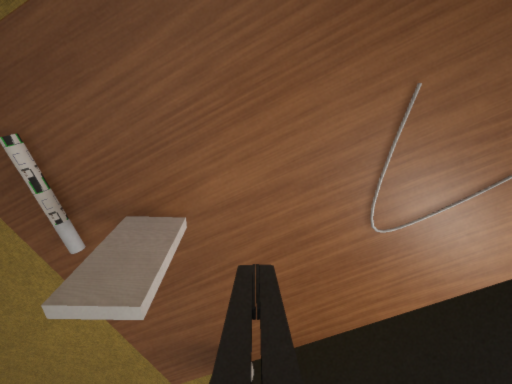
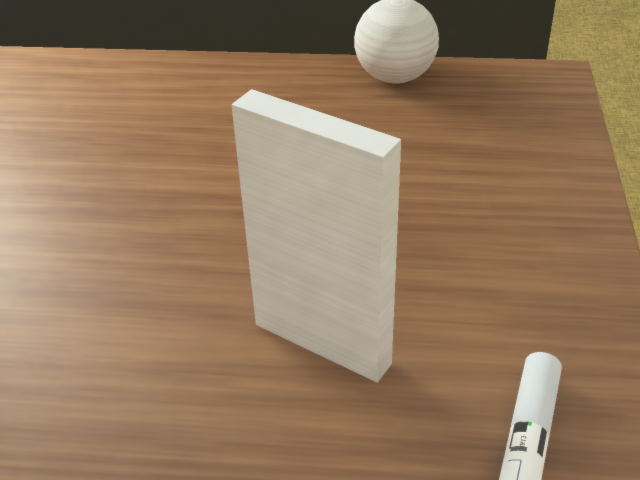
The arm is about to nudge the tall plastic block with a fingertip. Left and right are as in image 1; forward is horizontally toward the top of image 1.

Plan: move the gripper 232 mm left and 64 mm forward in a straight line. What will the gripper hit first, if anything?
Nothing
